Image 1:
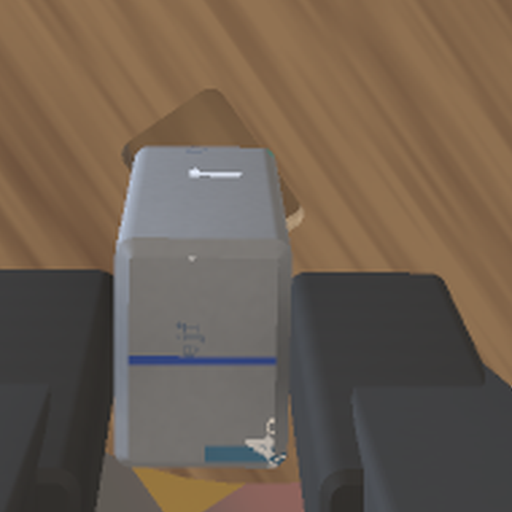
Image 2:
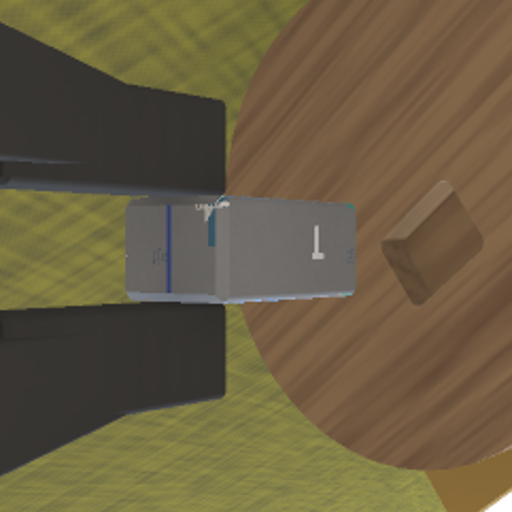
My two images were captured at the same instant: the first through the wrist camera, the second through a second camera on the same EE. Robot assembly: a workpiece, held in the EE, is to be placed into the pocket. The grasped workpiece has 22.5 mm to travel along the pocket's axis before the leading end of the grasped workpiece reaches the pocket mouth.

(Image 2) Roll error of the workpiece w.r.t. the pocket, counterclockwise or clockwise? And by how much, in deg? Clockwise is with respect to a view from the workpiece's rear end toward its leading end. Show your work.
Across its leading end, its midline runs from [311, 212] to [311, 286]
Matched to the pocket, that would run from [295, 219] to [328, 279]
So it's rolled about 36° clockwise
=> clockwise, 36°

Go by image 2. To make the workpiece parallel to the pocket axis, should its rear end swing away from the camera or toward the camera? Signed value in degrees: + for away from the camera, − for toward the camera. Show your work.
Leading end at [311, 249]
20 mm back along its center line: [187, 249]
If it were straight, that would be at [178, 259]
The difference has a component of 9.4 px toward the camera
At about 5.85 px/mm, that's 9.4 / 5.85 = 1.6 mm
Its rear end leans asin(1.6 / 20) = 5° that way, so its leading end points away from the camera
=> 5

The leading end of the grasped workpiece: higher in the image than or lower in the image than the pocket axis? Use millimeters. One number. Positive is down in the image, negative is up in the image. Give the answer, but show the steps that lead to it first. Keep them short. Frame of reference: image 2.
Leading end at [311, 249], pocket at [430, 244]
Gap along the axis ≈ 22.5 mm
Pushed straight in, it lands at [425, 240]
Its miss has a component of 4.1 px up in the image
Scale that way ≈ 6.9 px/mm
Offset = 4.1 / 6.9 = 0.6 mm
=> -0.6

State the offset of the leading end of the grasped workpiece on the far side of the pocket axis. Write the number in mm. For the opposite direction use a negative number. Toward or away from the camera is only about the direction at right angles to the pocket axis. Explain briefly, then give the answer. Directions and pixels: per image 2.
Image 2: leading end at [311, 249], pocket at [430, 244]
Image 1: leading end at [204, 237], pocket at [212, 183]
Let g be the gap along the axis, d the offset away from image 2's camera, and s the offset downward in image 2
s ≈ -0.6 mm
In image 2 it looks 14.9 mm out along the axis: 0.63 g + 0.77 d = 14.9
In image 1 it looks 4.3 mm out along the axis: 0.24 g - 0.94 d + 0.26 s = 4.3
Solving: g = 22.4 mm, d = 1.0 mm
=> 1.0

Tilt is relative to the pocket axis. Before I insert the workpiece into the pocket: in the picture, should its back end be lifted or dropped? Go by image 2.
Dropped

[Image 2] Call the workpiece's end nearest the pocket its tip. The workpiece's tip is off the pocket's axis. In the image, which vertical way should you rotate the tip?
Up
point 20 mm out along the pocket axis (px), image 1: [199, 239]
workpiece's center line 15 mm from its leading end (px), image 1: [202, 312]
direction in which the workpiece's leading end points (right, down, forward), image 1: [-0.02, -0.15, 0.99]
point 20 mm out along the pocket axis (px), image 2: [331, 252]
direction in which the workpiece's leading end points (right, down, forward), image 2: [0.49, 0.00, 0.87]
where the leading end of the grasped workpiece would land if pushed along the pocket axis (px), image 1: [218, 174]

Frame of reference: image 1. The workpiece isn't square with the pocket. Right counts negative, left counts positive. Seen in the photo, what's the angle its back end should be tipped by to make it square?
3°
